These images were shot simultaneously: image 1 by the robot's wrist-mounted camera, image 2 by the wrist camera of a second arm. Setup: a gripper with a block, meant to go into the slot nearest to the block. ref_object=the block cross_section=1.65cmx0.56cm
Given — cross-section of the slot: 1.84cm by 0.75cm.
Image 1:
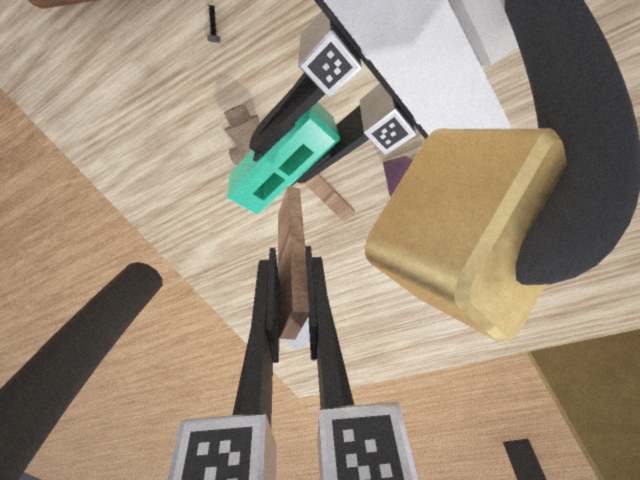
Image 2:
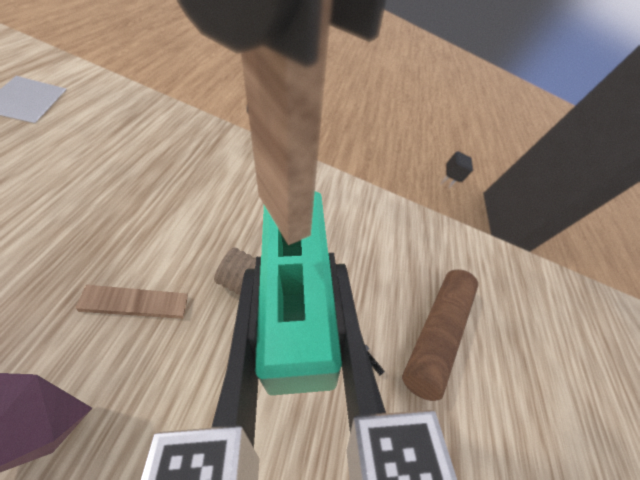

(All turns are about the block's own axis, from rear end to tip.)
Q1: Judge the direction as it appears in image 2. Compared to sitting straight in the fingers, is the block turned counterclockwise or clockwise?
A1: clockwise
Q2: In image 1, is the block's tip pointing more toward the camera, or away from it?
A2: away
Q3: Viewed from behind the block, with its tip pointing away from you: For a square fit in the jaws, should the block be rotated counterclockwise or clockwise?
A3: counterclockwise
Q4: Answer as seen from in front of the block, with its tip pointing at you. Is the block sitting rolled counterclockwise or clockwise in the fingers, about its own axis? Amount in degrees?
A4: 19° counterclockwise
